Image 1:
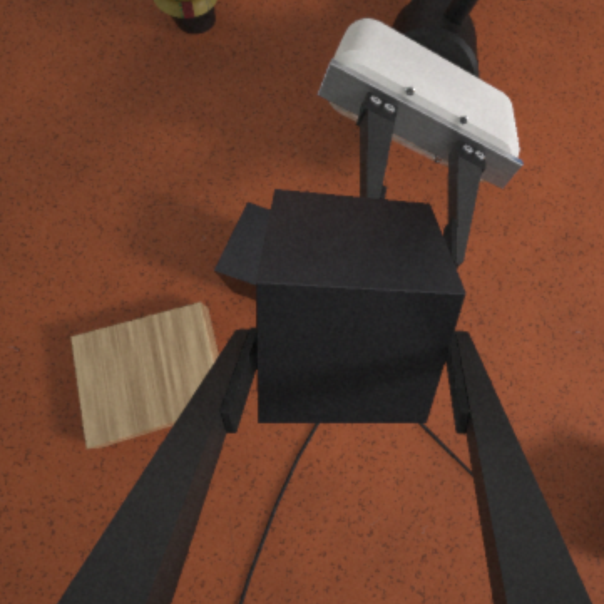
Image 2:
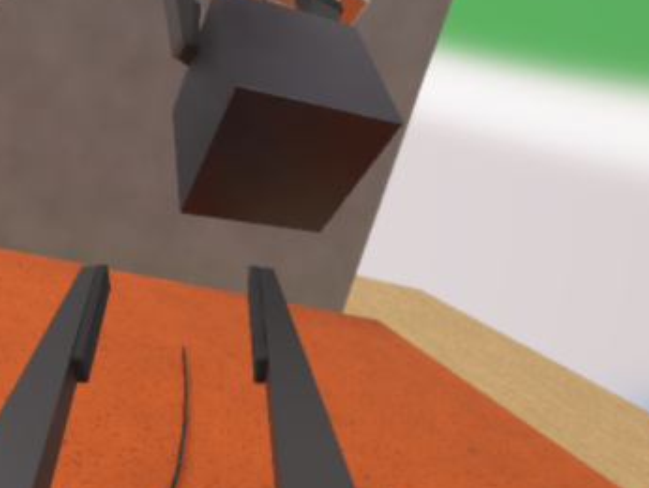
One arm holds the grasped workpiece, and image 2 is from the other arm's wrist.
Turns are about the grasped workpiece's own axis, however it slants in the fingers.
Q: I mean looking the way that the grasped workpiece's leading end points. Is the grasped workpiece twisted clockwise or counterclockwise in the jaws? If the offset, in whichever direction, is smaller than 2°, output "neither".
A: clockwise
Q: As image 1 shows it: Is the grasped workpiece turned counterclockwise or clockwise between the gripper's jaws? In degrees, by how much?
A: clockwise, 8°
